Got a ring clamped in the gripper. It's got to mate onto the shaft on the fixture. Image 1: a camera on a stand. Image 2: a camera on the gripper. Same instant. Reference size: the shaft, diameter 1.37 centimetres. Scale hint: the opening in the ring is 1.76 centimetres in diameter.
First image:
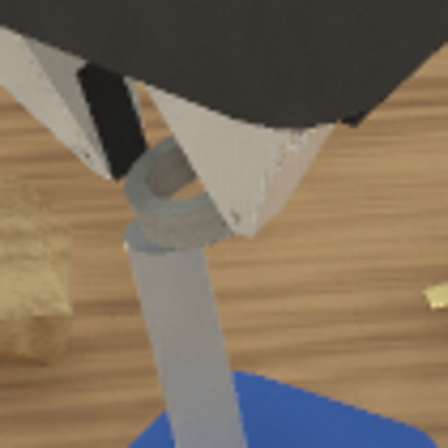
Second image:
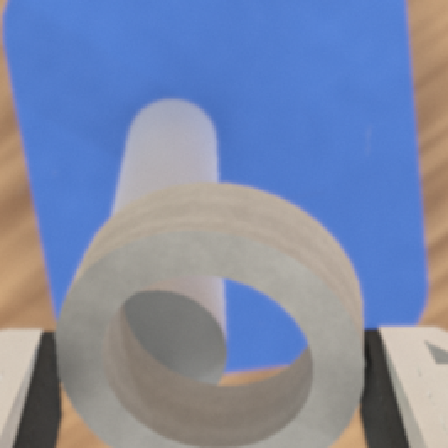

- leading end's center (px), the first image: x=208, y=203
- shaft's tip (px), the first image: x=161, y=230
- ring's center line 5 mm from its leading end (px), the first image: x=198, y=181
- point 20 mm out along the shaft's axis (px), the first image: x=139, y=137
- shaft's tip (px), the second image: x=155, y=355
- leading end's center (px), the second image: x=218, y=306
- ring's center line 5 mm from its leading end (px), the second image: x=211, y=341
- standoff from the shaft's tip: 4 mm
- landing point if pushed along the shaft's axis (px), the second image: x=217, y=285
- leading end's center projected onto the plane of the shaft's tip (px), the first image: x=212, y=221
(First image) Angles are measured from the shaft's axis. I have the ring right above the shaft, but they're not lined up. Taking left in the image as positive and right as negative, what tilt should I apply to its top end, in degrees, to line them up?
-11.0°
